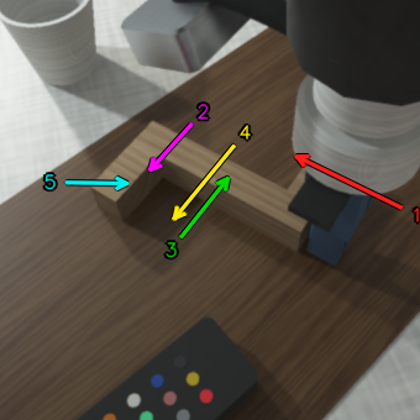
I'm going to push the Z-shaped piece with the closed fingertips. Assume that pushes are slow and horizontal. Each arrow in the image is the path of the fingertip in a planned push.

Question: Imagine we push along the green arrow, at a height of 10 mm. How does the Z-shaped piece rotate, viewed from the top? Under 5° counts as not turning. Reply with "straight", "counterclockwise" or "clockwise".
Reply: straight
